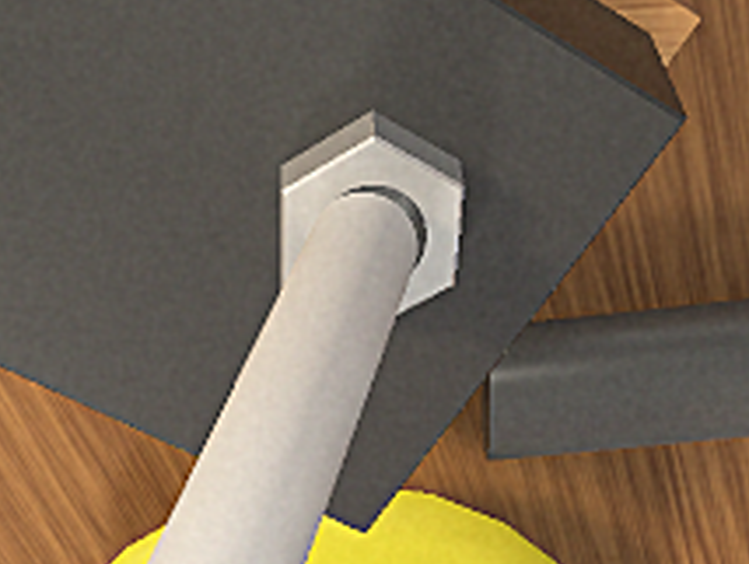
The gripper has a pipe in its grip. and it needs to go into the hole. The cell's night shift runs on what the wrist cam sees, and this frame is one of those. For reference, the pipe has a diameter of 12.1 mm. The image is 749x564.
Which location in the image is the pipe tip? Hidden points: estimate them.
[363, 246]
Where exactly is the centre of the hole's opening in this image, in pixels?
[369, 240]
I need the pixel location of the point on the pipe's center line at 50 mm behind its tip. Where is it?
[254, 502]
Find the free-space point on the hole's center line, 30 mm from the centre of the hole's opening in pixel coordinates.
[382, 390]
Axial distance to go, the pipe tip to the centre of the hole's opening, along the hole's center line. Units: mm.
1.5 mm
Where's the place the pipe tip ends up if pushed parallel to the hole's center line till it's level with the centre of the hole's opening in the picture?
[363, 240]
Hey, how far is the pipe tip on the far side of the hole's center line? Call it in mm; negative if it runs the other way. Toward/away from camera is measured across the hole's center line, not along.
-0.2
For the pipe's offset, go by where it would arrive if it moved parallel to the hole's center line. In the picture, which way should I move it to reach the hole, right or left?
right
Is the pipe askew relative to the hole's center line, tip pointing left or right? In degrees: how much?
Right, 13°
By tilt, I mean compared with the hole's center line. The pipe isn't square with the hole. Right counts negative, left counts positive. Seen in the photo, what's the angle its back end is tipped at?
13°
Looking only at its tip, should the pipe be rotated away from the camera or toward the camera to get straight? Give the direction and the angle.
Toward the camera, 4°
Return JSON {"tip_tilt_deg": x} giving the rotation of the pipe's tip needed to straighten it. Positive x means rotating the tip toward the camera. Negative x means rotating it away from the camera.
{"tip_tilt_deg": 4}
